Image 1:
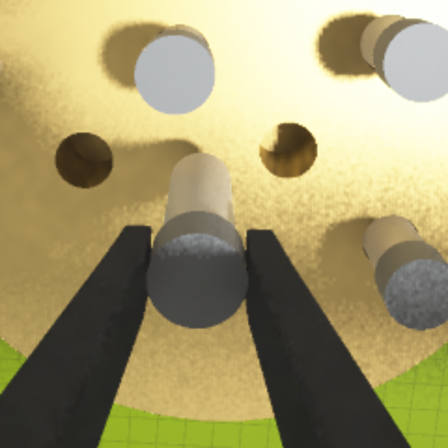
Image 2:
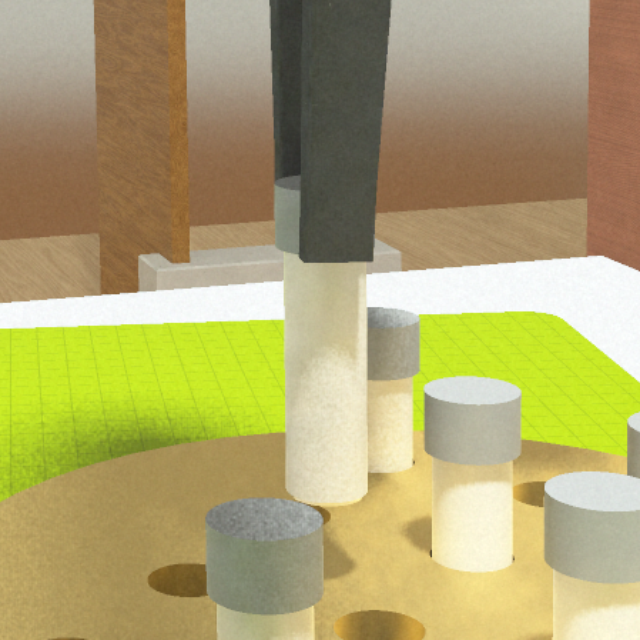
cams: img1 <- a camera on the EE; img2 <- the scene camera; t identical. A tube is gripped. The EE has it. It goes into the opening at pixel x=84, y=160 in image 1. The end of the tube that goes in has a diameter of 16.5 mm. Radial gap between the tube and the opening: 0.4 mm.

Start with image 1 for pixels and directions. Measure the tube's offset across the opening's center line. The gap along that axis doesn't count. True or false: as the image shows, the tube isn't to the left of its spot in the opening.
True

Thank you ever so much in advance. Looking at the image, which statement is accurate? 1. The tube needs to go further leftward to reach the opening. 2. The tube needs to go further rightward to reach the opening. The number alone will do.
1

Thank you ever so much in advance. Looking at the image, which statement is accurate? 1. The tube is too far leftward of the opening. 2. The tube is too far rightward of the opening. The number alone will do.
2
